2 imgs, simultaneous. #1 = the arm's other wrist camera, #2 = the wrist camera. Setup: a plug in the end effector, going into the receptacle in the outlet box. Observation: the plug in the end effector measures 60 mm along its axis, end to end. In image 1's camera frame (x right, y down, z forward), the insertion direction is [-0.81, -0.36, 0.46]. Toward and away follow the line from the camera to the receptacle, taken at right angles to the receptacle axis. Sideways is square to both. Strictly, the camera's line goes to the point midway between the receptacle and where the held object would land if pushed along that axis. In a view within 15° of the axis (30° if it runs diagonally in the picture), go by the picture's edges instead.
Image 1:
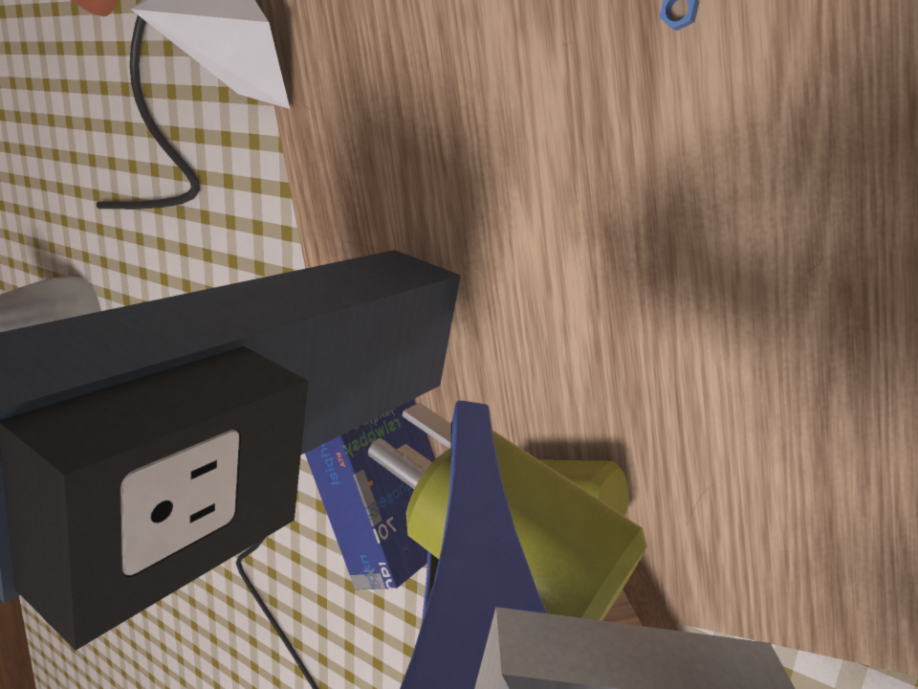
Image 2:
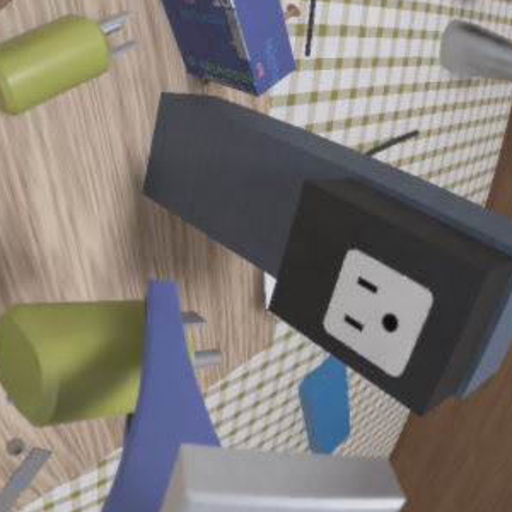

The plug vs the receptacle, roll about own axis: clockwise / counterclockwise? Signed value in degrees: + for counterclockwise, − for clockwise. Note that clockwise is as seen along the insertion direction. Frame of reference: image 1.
-1

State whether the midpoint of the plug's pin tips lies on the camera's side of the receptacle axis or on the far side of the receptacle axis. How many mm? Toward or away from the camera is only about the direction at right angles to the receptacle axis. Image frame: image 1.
Far side, 7.0 mm

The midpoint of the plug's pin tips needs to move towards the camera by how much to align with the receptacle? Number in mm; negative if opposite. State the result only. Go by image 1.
7.0

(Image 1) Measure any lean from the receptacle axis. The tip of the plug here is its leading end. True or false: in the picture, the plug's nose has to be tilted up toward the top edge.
False

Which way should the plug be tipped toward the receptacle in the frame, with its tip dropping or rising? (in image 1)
dropping

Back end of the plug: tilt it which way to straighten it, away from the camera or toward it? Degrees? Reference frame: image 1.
Toward the camera, 6°

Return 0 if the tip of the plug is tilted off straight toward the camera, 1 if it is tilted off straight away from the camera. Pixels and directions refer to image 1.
0

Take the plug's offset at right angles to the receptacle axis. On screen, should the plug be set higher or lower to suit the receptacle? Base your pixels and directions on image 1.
lower
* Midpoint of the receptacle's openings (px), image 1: (184, 500)
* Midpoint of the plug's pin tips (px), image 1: (389, 437)
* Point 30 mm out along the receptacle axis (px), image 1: (273, 565)
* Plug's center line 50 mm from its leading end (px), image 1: (570, 565)
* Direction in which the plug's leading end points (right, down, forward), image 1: [-0.79, -0.48, 0.39]
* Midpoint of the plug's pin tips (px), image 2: (204, 345)
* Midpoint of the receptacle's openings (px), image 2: (374, 312)
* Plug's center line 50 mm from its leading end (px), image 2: (54, 361)
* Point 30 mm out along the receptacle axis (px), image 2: (310, 336)
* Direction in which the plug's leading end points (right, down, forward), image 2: [0.77, 0.04, 0.63]
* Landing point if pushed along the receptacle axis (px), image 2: (279, 323)
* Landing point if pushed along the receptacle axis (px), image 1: (290, 382)

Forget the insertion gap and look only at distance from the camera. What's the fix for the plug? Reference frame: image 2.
Move it toward the camera.

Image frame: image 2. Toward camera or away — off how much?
36.9 mm away from the camera.

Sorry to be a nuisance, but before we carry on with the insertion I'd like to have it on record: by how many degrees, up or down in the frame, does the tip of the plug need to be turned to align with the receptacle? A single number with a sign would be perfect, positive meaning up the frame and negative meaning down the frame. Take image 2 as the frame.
+6°
